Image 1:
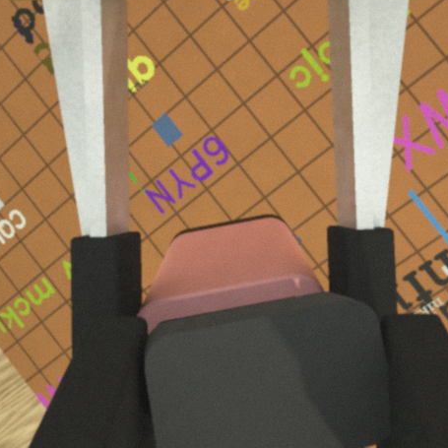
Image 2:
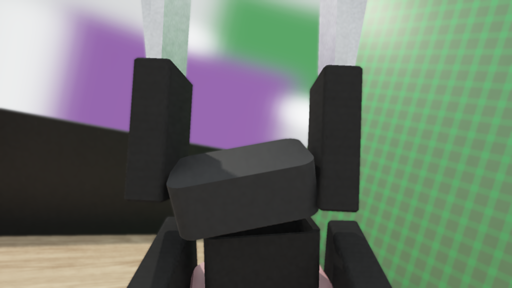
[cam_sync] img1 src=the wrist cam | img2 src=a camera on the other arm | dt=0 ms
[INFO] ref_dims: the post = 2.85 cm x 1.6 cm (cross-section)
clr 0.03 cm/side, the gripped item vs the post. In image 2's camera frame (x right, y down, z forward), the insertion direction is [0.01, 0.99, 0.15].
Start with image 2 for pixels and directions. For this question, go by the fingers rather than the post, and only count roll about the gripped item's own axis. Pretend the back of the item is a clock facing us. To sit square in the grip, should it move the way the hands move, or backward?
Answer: It should move the way the hands move, 9°.
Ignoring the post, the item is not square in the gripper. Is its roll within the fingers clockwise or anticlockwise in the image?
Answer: Anticlockwise
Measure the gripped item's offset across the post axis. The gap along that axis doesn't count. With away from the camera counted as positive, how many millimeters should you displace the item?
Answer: 4.4 mm
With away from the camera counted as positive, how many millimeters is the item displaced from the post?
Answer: -4.4 mm
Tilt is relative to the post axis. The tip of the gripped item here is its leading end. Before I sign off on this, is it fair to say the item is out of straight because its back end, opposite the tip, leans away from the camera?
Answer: No
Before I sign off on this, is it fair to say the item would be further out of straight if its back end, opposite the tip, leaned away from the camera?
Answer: No
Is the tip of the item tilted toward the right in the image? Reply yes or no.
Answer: yes
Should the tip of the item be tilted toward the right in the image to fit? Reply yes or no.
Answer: no
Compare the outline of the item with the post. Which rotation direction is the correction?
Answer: Counterclockwise
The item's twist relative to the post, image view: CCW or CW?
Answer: CW
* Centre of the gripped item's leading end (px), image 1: (256, 370)
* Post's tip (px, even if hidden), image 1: (237, 384)
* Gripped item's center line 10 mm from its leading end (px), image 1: (269, 386)
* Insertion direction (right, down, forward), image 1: [0.00, -0.06, 1.00]
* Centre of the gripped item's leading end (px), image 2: (247, 208)
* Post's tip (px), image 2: (259, 222)
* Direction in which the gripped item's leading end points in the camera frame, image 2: [0.15, 0.94, 0.31]
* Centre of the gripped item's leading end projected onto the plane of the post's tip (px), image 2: (248, 230)
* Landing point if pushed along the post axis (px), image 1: (254, 356)
